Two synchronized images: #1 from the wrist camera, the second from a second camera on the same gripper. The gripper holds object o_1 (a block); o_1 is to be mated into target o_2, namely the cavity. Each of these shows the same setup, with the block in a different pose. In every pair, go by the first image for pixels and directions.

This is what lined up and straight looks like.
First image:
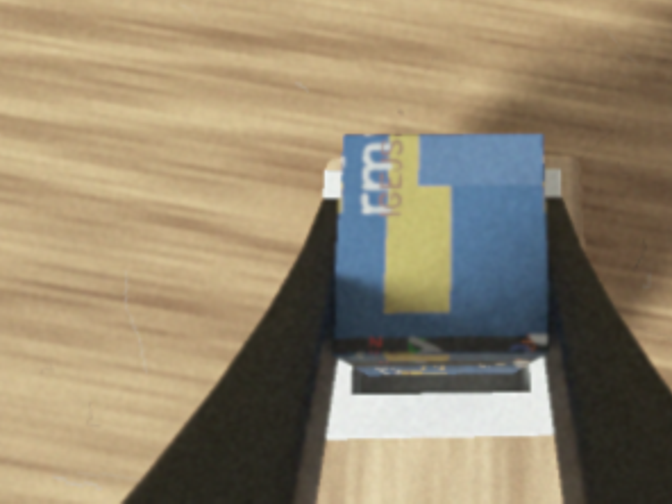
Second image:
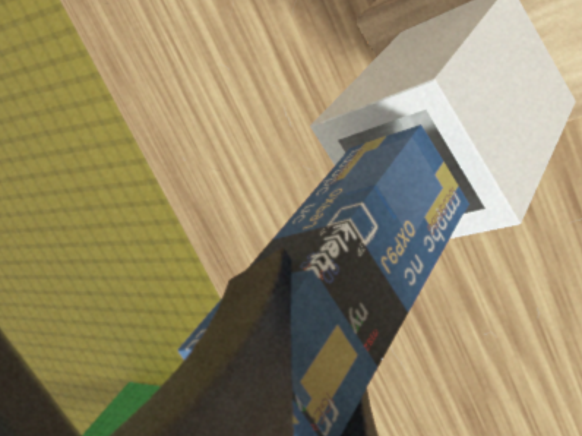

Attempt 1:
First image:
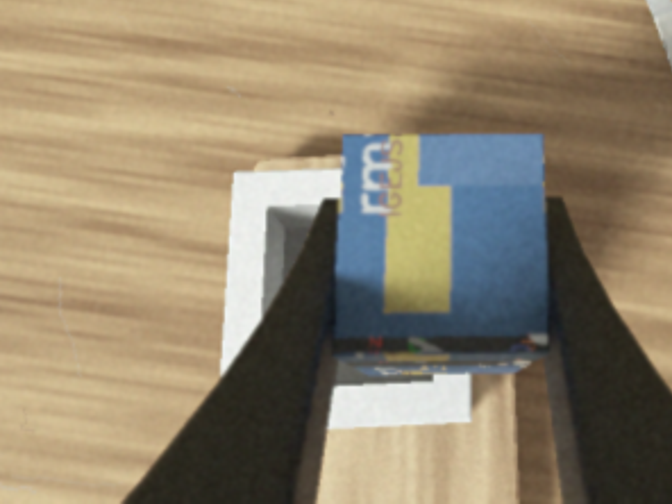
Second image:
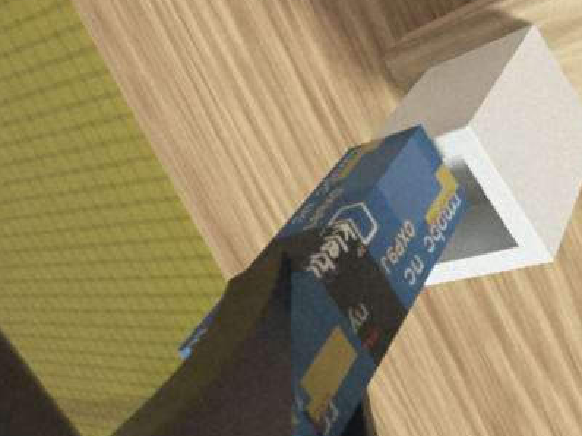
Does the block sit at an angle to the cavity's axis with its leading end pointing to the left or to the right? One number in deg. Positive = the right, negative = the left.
0.0

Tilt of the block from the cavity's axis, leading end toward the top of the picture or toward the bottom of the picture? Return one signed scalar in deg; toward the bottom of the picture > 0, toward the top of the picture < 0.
0.0
